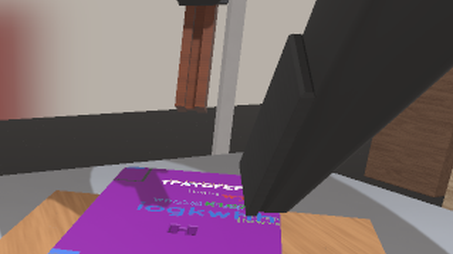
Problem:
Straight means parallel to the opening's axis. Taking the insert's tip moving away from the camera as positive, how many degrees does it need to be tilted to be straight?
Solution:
19.9°
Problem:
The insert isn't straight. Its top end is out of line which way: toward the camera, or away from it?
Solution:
away
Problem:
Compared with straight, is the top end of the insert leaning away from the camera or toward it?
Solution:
Away
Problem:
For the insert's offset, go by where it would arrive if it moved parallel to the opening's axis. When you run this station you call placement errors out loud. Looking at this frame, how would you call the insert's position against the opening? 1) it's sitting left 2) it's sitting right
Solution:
1
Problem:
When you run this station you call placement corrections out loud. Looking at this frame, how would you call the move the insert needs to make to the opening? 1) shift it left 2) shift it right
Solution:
2
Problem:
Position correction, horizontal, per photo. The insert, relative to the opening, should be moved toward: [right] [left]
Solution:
Right
